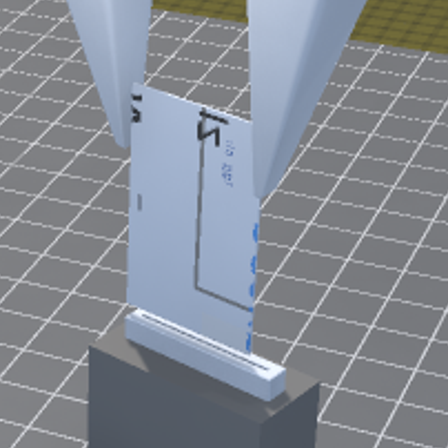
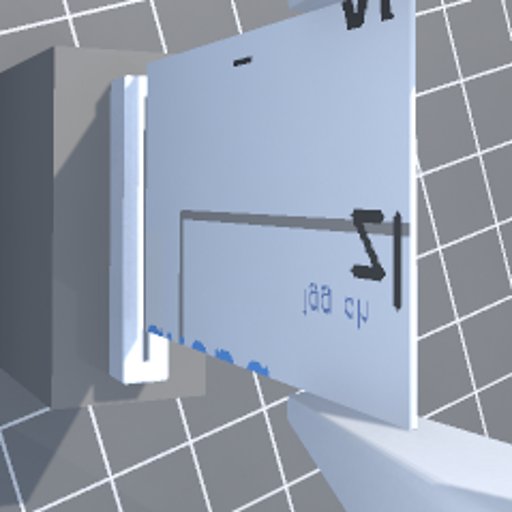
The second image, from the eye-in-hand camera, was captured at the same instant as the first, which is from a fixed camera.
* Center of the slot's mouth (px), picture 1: (203, 341)
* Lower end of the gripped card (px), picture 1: (187, 328)
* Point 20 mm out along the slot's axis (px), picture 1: (206, 292)
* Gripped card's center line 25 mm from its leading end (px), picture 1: (190, 266)
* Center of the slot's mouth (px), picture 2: (147, 229)
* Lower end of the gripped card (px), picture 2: (147, 196)
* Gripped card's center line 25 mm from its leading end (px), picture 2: (199, 198)
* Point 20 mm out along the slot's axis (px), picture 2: (185, 233)
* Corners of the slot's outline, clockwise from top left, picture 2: (144, 101), (150, 101), (149, 356), (143, 357)
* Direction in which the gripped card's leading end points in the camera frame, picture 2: [-0.42, 0.02, 0.91]
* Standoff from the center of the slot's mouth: 3.0 mm
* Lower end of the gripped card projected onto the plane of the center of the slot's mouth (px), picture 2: (142, 196)
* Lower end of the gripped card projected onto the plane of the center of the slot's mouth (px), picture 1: (186, 336)
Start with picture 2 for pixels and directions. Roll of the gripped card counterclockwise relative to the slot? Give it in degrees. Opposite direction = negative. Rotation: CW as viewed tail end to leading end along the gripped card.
0
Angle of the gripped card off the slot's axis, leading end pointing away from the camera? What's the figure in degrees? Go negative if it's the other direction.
-1
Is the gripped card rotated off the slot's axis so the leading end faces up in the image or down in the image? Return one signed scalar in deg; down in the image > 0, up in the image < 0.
0
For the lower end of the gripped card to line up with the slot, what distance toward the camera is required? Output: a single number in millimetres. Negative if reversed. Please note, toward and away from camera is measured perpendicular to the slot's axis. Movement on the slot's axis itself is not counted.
-1.6
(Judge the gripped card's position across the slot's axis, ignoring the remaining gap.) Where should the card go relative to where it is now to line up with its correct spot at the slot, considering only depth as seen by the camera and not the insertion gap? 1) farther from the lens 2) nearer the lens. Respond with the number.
1
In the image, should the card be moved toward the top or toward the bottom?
Bottom
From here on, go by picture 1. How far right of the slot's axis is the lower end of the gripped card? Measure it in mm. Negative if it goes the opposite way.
-6.0
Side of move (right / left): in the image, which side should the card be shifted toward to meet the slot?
Right
